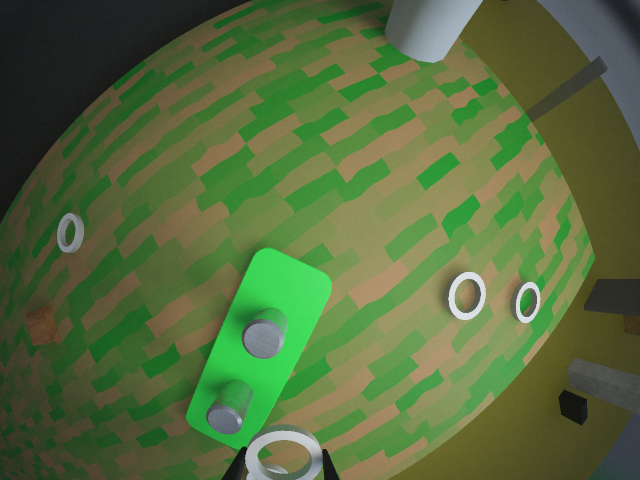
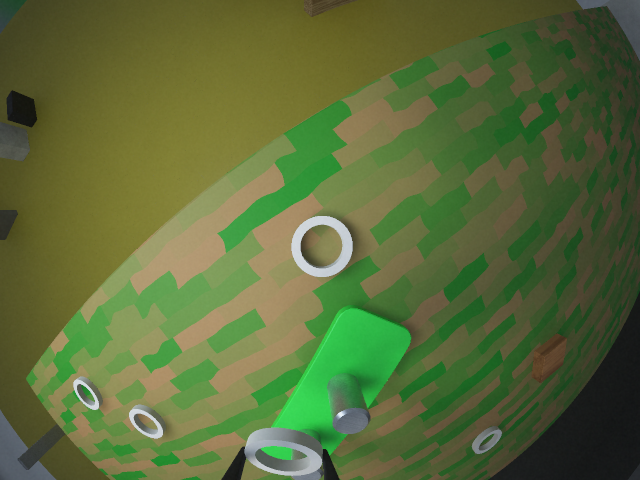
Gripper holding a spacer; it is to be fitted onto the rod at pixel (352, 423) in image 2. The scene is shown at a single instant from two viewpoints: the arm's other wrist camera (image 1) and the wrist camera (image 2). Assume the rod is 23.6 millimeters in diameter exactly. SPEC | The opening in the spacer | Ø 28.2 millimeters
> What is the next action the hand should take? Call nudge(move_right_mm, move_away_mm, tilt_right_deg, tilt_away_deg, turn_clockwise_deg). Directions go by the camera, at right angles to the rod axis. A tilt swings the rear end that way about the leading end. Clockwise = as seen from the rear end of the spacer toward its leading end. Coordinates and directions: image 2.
nudge(38.5, 7.4, 6, -9, 0)
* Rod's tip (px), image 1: (222, 421)
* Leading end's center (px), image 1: (283, 454)
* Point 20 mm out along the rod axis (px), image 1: (213, 439)
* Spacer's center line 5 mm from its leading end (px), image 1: (284, 458)
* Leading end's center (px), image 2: (284, 447)
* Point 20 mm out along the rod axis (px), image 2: (357, 446)
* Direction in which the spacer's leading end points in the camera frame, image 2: [0.09, -0.24, 0.97]
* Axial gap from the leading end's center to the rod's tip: 22 mm
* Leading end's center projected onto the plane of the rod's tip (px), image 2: (286, 421)
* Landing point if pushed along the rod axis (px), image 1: (286, 431)
